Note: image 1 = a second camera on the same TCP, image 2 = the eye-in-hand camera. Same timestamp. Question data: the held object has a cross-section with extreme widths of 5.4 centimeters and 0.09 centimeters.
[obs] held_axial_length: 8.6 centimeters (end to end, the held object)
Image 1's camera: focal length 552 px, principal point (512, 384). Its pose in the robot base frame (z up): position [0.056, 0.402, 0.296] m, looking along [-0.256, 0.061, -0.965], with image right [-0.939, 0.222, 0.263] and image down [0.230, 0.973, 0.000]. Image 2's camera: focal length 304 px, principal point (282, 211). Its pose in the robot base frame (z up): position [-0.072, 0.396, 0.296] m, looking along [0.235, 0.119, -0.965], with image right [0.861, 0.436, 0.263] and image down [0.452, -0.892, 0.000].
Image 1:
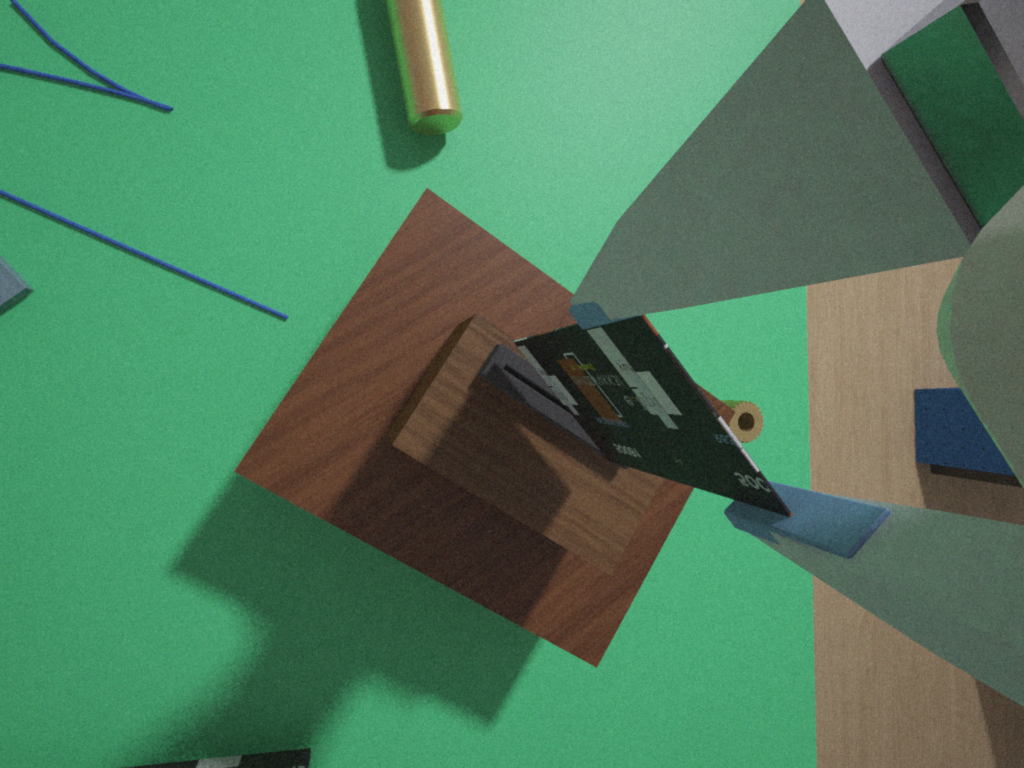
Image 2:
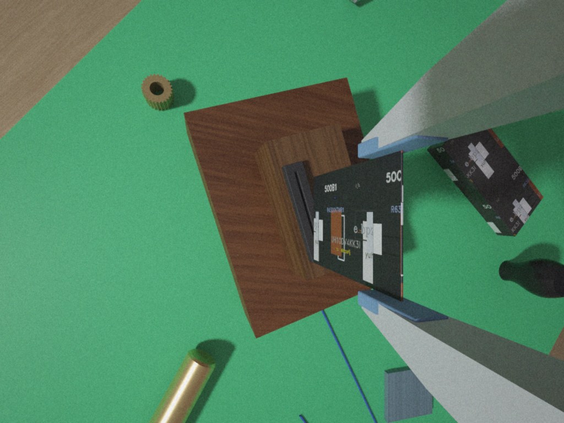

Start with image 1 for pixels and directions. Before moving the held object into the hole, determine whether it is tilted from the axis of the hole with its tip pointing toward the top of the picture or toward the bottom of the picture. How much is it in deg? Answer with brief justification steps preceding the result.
Tip at (562, 402)
50 mm back along its center line: (631, 408)
If it were straight, that would be at (631, 408)
The difference has a component of 0.0 px toward the bottom of the picture
At about 3.87 px/mm, that's 0.0 / 3.87 = 0.0 mm
Its rear end leans asin(0.0 / 50) = 0° that way
Answer: 0°
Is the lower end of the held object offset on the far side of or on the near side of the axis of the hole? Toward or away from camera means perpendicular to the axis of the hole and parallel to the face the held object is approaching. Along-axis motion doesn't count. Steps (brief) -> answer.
Image 1: tip at (562, 402), hole at (566, 408)
Image 2: tip at (314, 219), hole at (307, 212)
Let g be the gap along the axis, d the offset away from image 1's camera, and s the offset downward in image 1
s ≈ -2.1 mm
In image 1 it looks -1.5 mm out along the axis: 0.36 g + 0.93 d + 0.01 s = -1.5
In image 2 it looks 4.1 mm out along the axis: 0.34 g - 0.65 d + 0.68 s = 4.1
Solving: g = 7.6 mm, d = -4.5 mm
Answer: near side
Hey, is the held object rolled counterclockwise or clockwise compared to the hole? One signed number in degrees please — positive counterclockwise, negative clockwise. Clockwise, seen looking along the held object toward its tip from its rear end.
-17
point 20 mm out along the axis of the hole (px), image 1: (588, 411)
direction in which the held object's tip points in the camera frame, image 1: [-0.26, 0.00, 0.96]
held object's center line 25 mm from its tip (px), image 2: (330, 220)
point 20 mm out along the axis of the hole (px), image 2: (319, 212)
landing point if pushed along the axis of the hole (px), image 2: (310, 219)
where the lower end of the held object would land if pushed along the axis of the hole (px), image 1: (555, 401)
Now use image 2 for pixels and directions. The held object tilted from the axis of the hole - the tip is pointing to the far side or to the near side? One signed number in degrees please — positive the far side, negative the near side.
0
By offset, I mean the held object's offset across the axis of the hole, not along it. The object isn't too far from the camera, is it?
Yes, it is.
